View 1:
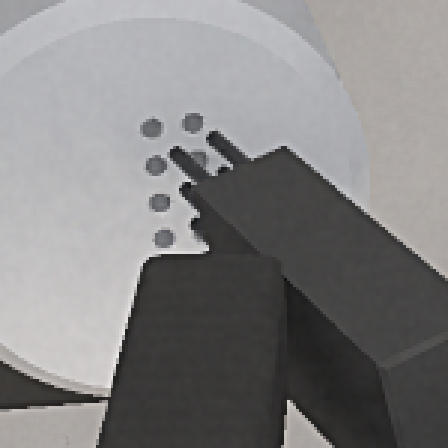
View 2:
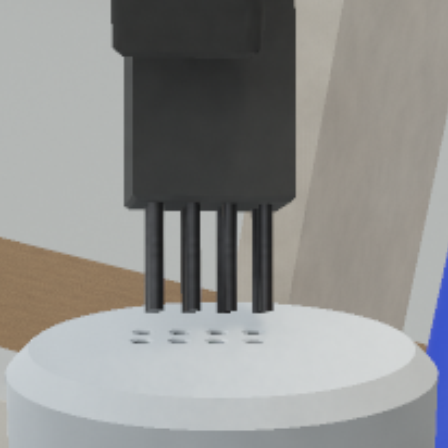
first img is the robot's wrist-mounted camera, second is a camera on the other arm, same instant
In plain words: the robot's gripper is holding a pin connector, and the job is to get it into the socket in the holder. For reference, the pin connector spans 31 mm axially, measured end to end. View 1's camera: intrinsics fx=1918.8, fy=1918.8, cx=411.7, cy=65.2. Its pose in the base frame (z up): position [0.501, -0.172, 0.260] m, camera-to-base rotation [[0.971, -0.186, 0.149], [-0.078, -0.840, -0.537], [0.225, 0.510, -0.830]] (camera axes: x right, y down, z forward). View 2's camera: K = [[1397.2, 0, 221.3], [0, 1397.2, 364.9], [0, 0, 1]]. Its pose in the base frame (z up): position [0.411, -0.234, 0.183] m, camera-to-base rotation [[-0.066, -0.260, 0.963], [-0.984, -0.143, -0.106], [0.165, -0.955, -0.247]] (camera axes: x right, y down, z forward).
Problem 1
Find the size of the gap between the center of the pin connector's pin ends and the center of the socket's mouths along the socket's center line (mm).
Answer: 1.3 mm
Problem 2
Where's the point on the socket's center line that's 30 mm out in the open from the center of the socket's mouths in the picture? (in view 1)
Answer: [240, 443]
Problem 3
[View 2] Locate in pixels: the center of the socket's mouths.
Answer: [198, 336]
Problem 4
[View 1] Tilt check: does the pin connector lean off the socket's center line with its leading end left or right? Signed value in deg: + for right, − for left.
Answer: -16.2
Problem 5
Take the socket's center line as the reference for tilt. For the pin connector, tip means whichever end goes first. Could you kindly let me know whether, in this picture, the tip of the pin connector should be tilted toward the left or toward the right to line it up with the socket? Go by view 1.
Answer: The tip should be tilted toward the right.
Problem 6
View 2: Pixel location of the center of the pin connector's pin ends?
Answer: [208, 311]
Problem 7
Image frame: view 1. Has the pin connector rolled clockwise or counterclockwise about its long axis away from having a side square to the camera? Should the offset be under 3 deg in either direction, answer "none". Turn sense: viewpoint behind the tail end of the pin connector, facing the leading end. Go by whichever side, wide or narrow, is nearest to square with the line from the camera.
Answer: clockwise
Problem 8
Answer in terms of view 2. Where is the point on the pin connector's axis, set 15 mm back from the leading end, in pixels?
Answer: [208, 97]
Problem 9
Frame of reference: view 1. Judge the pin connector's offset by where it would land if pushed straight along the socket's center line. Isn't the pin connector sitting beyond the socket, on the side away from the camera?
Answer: Yes
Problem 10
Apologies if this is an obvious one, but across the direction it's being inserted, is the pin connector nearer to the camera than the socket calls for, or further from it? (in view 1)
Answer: further
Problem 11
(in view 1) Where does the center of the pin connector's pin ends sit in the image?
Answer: [210, 198]
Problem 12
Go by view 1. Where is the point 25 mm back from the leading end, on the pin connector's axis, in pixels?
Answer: [397, 376]
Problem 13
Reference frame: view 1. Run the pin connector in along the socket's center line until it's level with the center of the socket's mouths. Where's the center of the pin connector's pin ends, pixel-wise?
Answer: [208, 189]
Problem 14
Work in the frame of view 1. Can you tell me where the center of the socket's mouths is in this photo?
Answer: [179, 183]
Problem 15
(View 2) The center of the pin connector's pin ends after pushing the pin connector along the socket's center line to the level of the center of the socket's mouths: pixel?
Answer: [209, 330]
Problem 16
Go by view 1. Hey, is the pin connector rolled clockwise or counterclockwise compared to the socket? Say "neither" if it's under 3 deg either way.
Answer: counterclockwise
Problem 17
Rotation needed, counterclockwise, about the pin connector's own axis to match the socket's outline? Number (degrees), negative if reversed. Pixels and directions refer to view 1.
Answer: -9.6
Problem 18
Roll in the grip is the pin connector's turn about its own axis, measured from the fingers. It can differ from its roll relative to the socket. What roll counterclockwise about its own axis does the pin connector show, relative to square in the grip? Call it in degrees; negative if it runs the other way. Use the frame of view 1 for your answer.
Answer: 13.4
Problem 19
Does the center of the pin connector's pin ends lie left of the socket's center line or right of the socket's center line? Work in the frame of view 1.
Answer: right
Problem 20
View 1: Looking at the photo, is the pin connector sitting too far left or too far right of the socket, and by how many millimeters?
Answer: Too far right, 1.6 mm
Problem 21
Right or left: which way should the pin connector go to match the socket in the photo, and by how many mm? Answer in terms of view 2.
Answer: Left, 0.7 mm
